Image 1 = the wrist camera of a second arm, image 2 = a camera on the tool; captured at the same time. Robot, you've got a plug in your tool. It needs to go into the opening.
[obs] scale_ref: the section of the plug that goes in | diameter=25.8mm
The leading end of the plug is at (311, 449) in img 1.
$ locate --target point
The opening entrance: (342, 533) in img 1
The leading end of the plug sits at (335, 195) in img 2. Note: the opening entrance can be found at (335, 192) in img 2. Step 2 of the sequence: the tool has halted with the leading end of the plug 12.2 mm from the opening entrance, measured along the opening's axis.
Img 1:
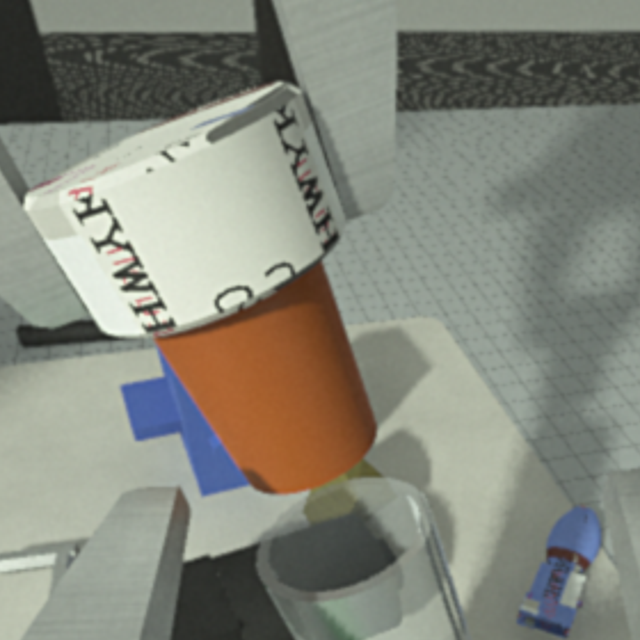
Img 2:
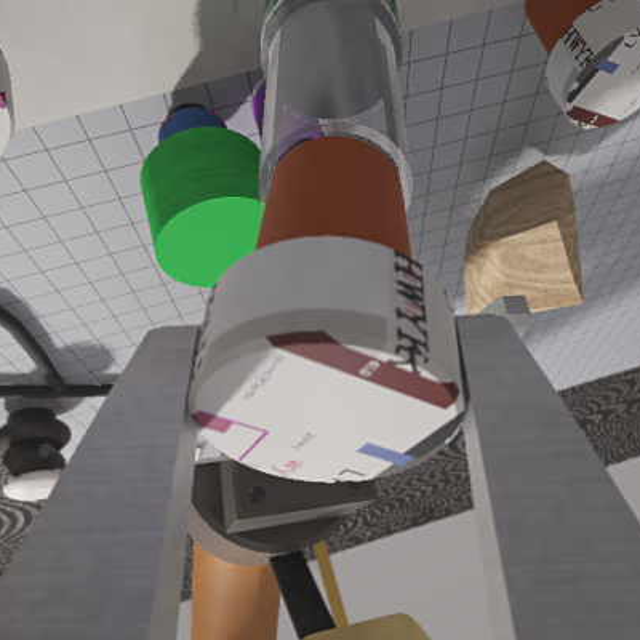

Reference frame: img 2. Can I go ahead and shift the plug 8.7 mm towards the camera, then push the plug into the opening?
Not yet. That move goes the wrong way. Tilt the plug's rear end 2.6 deg right, pivoting on its leading end. Shift the plug 8.7 mm away from the camera. Then push it straight in.
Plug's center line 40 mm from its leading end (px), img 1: (188, 196)
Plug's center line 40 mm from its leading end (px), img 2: (327, 381)
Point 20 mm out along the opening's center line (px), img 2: (337, 263)
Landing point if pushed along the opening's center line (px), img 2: (334, 153)
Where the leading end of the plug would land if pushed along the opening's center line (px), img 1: (335, 505)
